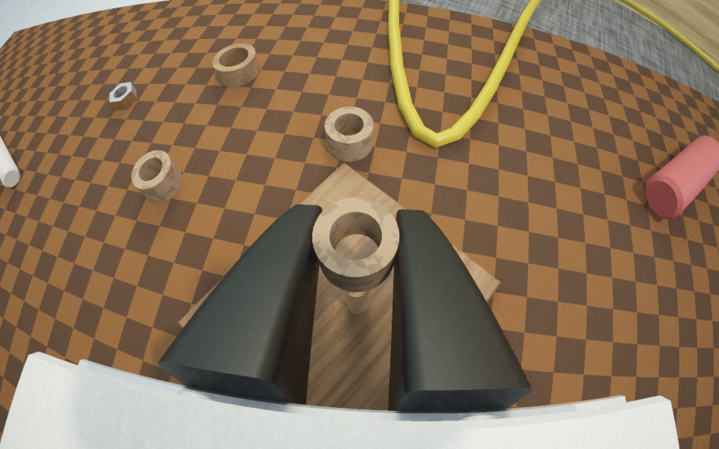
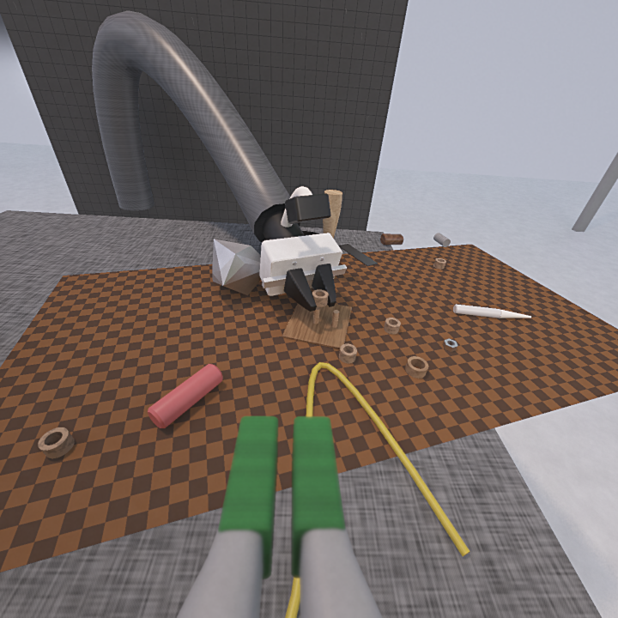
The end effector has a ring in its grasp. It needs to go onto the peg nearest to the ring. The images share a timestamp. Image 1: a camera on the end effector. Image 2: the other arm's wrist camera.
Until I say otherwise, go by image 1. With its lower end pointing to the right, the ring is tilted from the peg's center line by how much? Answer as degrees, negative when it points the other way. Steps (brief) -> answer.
Lower end at (356, 255)
10 mm back along its center line: (355, 238)
If it were straight, that would be at (355, 238)
The difference has a component of 0.0 px to the right
At about 4.96 px/mm, that's 0.0 / 4.96 = 0.0 mm
Its top leans asin(0.0 / 10) = 0° that way
Final answer: 0

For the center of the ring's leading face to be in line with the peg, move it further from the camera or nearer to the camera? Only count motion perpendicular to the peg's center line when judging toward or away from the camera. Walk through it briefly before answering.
Image 1: lower end at (356, 255), peg at (356, 283)
Image 2: lower end at (319, 302), peg at (317, 308)
Let g be the gap along the axis, d the offset away from image 1's camera, and s the offset to the right in image 1
s ≈ 0.4 mm
In image 1 it looks 6.4 mm out along the axis: 0.28 g + 0.96 d - 0.01 s = 6.4
In image 2 it looks 6.3 mm out along the axis: 0.81 g - 0.47 d - 0.34 s = 6.3
Solving: g = 10.1 mm, d = 3.7 mm
Final answer: nearer

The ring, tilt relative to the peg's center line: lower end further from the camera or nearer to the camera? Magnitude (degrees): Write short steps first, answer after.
If it were straight, the ring would be seen about 21° from end-on
It's seen about 21° from end-on
Its top leans 21 - 21 = 0°
Final answer: 0°

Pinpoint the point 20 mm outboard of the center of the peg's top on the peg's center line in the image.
(354, 255)

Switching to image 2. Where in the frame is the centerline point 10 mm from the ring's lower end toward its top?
(320, 295)

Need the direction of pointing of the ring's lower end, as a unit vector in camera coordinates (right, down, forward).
[-0.06, 0.81, 0.59]

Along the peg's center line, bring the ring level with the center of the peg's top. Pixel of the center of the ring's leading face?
(318, 309)

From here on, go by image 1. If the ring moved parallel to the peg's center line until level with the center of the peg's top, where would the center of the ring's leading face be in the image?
(357, 269)

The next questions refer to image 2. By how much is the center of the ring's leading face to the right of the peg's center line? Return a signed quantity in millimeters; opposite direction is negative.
1.9

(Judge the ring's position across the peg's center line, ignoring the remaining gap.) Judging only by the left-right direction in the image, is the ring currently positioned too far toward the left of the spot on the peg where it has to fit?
No
